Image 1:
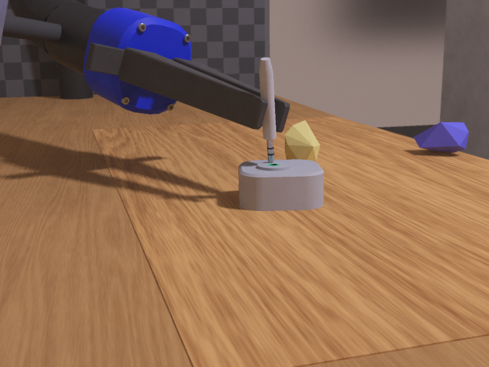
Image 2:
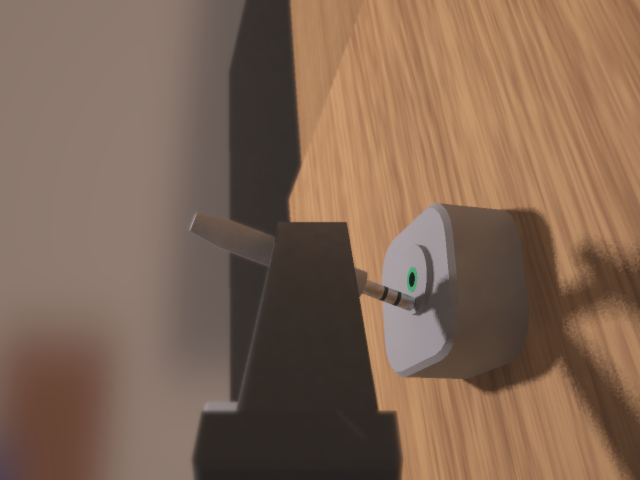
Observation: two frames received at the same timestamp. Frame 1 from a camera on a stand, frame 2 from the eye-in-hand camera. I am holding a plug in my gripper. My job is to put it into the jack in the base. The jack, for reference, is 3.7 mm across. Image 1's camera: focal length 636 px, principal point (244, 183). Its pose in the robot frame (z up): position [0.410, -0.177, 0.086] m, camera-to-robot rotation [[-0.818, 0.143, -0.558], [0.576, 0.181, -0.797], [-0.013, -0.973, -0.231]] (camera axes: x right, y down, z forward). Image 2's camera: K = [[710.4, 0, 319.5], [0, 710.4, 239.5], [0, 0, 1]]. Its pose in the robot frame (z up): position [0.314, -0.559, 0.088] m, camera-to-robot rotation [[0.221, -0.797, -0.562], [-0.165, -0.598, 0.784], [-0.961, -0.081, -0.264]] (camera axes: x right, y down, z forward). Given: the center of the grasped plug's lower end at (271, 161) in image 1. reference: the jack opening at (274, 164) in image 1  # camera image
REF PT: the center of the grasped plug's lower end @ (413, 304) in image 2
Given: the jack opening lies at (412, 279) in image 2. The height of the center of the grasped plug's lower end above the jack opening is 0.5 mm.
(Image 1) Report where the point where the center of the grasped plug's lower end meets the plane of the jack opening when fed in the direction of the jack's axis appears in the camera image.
(271, 162)
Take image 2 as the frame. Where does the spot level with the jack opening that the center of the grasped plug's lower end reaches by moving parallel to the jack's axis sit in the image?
(415, 304)
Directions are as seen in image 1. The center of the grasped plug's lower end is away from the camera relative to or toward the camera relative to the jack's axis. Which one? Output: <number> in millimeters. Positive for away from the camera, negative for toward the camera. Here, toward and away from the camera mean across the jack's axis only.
6.6
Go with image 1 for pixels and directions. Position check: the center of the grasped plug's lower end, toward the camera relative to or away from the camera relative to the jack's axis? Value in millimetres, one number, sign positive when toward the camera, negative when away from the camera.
-6.6
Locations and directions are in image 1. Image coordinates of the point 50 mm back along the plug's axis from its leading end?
(265, 70)
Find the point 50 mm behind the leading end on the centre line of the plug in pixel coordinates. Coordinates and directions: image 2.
(217, 231)
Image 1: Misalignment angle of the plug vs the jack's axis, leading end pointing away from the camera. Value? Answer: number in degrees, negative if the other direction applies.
16
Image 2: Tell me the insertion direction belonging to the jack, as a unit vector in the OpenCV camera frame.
[0.96, 0.08, 0.26]
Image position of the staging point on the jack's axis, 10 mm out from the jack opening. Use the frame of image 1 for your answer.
(273, 145)
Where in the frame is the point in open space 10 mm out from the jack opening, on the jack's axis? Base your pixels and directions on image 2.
(373, 276)
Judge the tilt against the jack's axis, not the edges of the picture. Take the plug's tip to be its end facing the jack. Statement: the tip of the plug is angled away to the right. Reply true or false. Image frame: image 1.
true
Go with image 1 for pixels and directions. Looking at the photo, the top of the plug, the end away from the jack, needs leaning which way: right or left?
right
